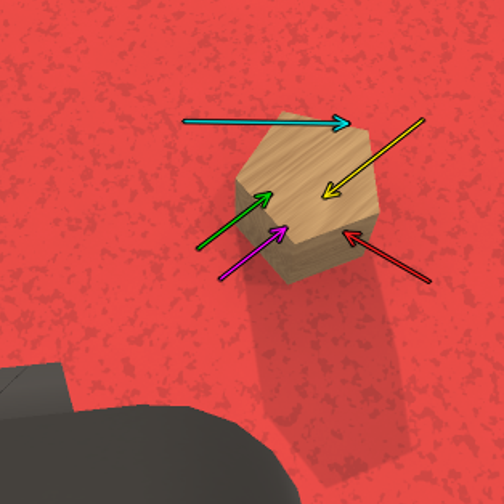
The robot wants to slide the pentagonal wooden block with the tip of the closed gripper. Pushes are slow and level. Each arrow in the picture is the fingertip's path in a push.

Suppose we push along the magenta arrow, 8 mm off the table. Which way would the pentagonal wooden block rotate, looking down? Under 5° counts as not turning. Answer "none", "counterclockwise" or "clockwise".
none

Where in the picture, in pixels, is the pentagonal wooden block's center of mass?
[307, 199]
